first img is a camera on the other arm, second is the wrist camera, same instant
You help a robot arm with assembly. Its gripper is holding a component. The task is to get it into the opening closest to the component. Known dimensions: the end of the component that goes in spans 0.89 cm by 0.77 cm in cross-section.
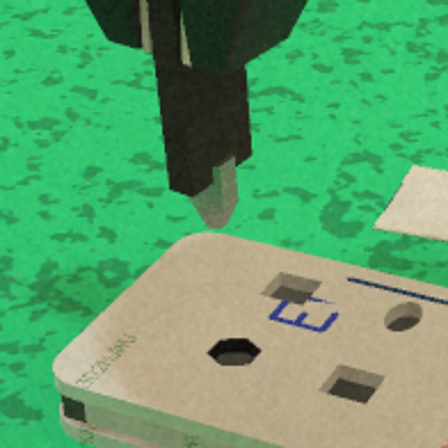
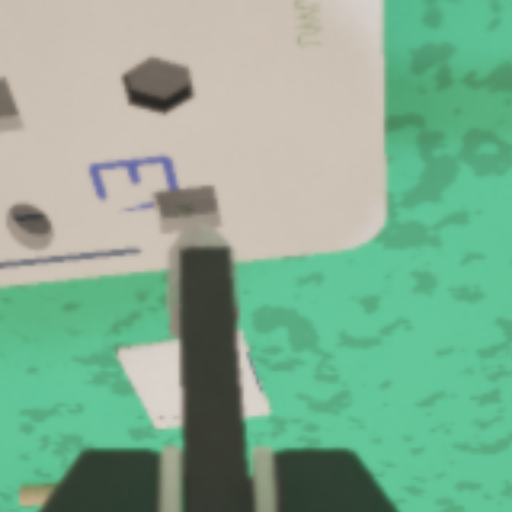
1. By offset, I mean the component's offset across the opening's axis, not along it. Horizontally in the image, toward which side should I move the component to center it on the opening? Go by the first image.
The right.

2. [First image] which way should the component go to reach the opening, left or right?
right

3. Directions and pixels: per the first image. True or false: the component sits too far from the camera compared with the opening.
True

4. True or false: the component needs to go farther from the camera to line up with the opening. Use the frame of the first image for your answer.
False

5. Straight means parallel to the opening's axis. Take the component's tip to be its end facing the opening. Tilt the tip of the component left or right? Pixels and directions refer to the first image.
Left

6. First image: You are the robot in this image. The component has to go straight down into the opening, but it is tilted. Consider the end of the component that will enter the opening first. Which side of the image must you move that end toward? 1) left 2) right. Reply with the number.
1

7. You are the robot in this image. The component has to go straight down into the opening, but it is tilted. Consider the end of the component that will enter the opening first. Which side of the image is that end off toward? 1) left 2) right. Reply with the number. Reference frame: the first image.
2

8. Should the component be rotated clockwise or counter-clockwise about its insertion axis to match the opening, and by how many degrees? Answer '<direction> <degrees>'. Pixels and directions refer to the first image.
counter-clockwise 9.5

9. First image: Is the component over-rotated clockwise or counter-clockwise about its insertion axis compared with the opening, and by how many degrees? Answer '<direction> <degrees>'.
clockwise 9.5
